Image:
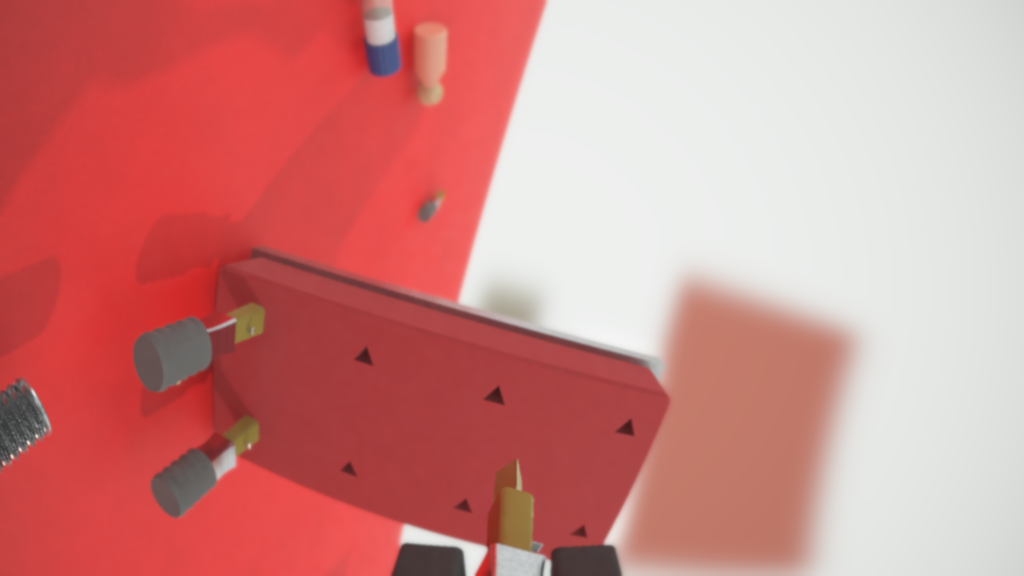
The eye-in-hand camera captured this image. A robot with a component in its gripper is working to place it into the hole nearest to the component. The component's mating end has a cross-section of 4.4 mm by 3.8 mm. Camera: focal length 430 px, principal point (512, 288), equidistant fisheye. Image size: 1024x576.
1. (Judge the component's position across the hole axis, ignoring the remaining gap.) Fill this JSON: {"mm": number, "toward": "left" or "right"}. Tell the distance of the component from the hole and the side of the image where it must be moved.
{"mm": 5, "toward": "left"}
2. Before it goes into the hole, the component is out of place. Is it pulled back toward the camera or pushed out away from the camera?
Pushed out
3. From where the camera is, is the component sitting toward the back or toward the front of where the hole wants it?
back
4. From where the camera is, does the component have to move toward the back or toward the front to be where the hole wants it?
front
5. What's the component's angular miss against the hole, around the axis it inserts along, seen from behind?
6 degrees clockwise
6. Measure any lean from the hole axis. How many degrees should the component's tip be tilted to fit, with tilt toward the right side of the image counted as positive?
2°
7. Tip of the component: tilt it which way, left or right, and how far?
2° to the right
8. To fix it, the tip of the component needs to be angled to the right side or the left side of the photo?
It needs to be angled to the right side.
